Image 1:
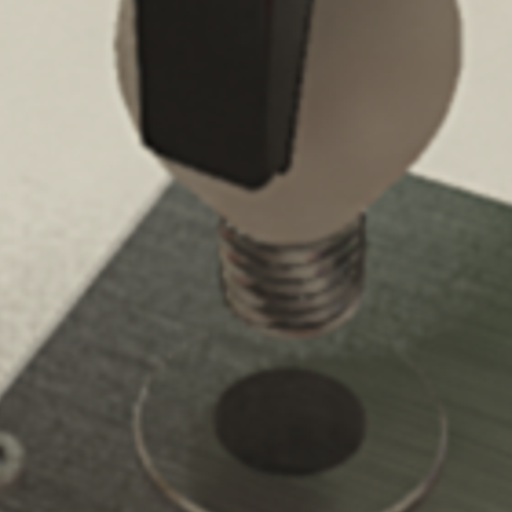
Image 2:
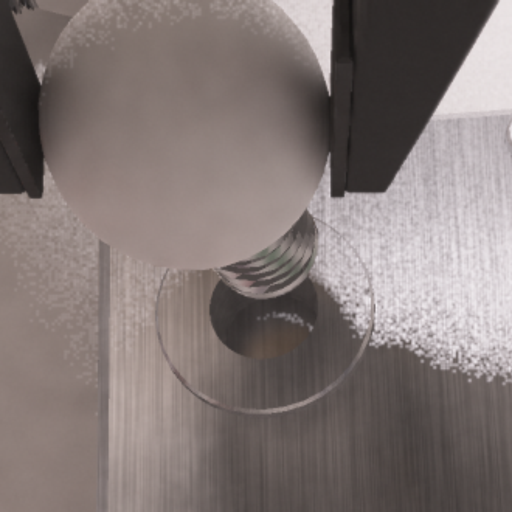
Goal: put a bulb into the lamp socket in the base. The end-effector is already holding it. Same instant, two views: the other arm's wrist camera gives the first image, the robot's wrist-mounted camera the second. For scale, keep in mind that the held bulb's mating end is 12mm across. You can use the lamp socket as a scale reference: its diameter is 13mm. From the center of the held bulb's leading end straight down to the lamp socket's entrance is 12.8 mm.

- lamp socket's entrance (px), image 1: (289, 420)
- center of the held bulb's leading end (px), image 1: (292, 287)
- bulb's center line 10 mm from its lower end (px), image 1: (291, 203)
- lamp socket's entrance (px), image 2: (263, 307)
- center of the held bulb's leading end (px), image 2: (267, 249)
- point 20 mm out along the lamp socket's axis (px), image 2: (237, 232)
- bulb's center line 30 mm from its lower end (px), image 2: (175, 105)
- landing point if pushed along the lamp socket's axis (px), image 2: (281, 296)
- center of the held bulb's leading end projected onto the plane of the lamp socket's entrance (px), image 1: (287, 400)
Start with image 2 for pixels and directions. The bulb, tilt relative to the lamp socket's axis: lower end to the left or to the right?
right
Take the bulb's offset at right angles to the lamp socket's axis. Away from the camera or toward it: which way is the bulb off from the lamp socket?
away
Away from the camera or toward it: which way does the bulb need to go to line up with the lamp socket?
toward
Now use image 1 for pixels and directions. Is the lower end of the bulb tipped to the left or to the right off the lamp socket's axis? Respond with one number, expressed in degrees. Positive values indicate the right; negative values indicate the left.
+3
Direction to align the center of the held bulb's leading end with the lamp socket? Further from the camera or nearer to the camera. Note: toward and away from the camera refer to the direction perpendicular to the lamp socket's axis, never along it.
nearer
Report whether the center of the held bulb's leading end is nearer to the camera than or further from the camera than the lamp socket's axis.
further
